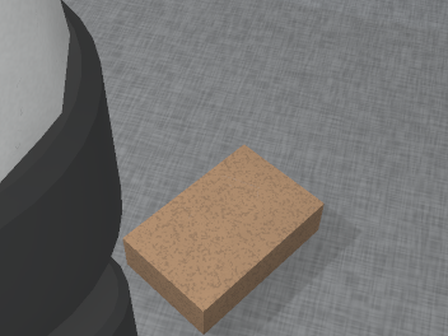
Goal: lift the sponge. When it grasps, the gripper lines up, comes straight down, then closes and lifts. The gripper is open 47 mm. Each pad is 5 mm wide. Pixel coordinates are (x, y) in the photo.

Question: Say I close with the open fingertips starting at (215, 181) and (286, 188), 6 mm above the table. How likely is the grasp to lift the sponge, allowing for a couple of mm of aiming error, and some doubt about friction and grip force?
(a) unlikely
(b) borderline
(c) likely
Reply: a
